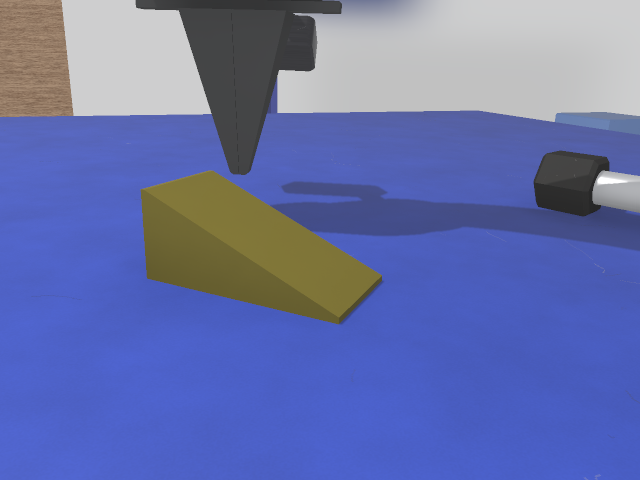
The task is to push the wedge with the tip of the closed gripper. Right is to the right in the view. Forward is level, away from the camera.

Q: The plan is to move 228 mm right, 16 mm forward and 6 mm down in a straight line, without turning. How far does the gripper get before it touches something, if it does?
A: All the way
